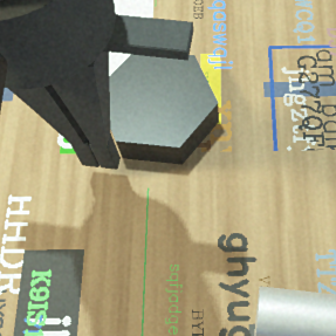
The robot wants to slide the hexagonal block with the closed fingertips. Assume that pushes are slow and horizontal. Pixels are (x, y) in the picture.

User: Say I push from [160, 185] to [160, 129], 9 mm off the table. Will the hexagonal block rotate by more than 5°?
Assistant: No
